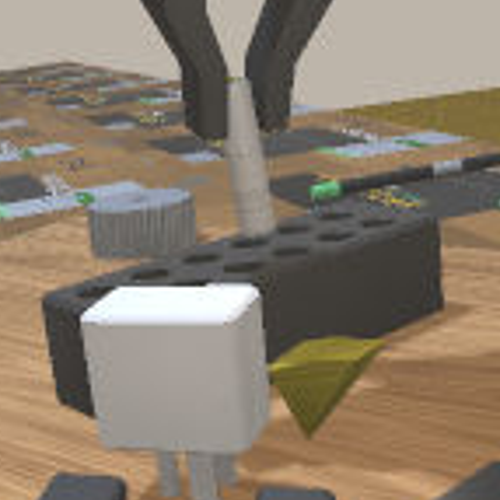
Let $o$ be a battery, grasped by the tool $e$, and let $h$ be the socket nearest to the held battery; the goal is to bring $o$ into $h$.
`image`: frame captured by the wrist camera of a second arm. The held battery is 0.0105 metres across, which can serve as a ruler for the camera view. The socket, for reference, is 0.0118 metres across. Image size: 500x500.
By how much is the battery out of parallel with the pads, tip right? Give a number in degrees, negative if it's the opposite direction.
+4
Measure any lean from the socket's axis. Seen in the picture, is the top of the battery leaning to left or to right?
left
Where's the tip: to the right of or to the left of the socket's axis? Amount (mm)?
right, 5.5 mm
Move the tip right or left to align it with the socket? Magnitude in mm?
left, 5.5 mm
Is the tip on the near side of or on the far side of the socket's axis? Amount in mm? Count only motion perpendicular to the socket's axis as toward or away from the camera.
Can't tell exactly from this view: somewhere between 10.0 mm to the near side and 5.0 mm to the far side. A closer look or another angle would help.
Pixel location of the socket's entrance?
(243, 266)
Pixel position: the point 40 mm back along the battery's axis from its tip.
(233, 95)
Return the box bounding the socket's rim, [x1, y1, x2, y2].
[223, 261, 263, 272]
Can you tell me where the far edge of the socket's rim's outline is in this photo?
(242, 261)
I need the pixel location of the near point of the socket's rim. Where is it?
(243, 272)
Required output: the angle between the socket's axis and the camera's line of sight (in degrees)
74 deg
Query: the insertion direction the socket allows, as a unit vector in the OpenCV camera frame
[0.10, 0.96, 0.25]
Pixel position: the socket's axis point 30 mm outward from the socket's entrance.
(232, 164)
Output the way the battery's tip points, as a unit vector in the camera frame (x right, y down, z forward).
[0.18, 0.96, 0.21]
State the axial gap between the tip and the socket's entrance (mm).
9.1 mm
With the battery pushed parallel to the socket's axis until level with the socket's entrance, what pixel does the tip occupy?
(261, 262)
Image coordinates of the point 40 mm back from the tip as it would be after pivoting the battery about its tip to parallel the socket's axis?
(245, 94)
